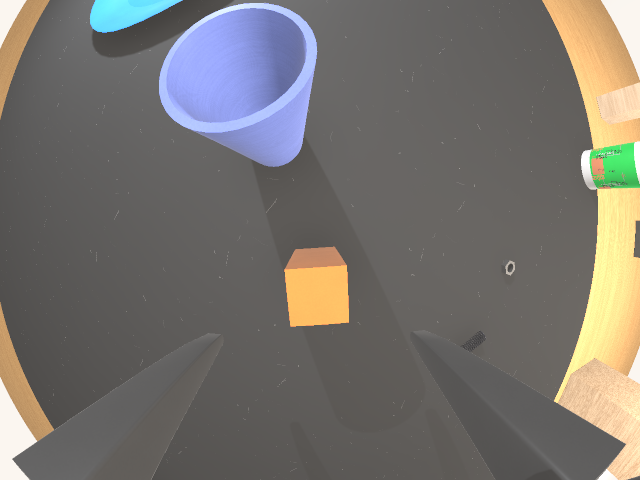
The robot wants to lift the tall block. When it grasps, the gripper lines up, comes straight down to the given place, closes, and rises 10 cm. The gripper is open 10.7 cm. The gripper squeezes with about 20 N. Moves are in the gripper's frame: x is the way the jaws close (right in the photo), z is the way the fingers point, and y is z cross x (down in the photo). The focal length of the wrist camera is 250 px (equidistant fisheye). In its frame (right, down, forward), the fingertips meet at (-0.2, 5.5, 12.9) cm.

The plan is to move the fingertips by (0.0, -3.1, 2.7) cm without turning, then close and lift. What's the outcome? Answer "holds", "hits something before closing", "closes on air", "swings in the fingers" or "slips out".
holds

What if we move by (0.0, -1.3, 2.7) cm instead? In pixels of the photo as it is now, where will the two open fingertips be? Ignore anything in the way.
(234, 301) and (397, 298)

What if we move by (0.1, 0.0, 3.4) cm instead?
(240, 315) and (394, 313)
